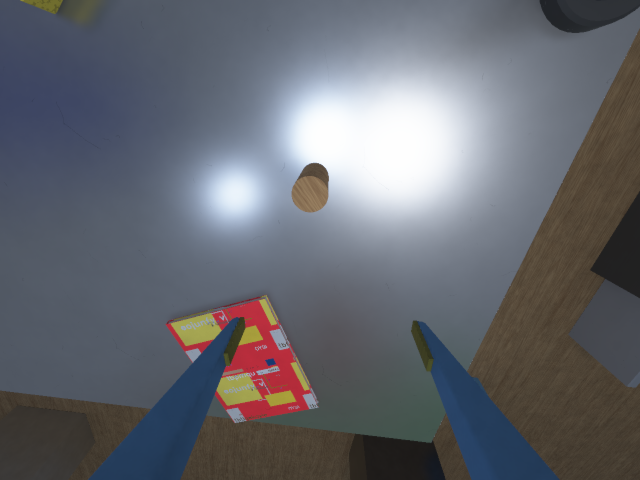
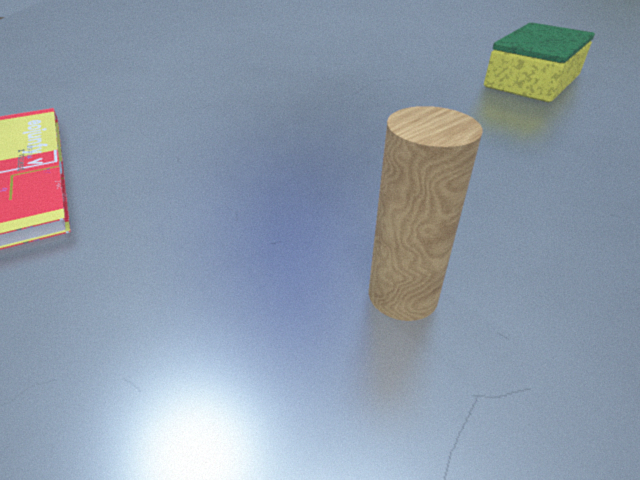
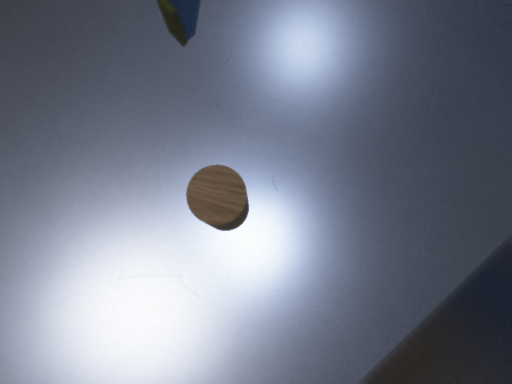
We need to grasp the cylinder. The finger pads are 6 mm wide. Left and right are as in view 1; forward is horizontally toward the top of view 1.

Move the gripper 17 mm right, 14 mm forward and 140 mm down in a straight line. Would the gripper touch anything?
Yes.
